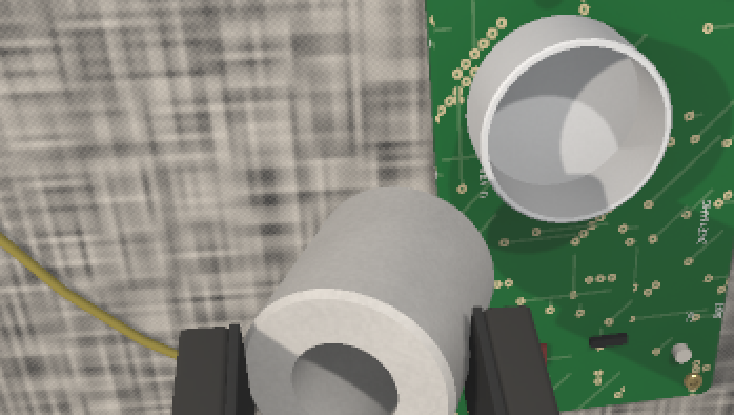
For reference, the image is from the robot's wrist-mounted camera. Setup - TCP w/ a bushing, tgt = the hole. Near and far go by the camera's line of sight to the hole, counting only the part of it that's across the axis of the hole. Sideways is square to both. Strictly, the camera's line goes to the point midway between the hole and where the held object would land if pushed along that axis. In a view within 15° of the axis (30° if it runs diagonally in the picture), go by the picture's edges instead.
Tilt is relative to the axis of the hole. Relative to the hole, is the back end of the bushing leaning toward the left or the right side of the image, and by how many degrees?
Toward the left side, 18.1 degrees
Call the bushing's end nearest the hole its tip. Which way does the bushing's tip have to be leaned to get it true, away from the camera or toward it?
Toward
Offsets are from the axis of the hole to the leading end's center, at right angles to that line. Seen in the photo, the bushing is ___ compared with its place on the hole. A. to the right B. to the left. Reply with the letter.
B
